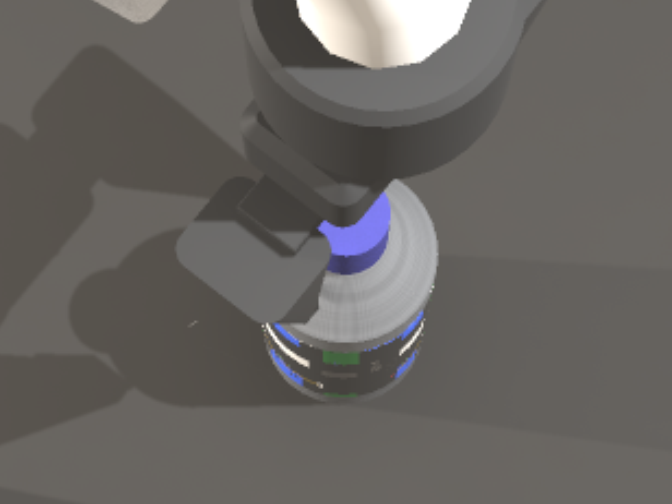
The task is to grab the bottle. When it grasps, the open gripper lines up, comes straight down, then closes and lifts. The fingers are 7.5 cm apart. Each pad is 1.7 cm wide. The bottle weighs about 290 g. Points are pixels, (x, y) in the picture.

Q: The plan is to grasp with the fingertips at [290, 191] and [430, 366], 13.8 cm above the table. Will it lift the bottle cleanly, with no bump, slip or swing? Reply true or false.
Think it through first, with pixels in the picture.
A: Way in: clear.
The fingers overlap it by 2.6 cm from their tips.
Width at the pads: 3.1 cm
Once gripped, the pads press on it about 20° from head-on.
Weight: about 290 g
Center of mass: [344, 285], 0.6 cm horizontally from the middle of where it's gripped
The pads can hold that.
Answer: true
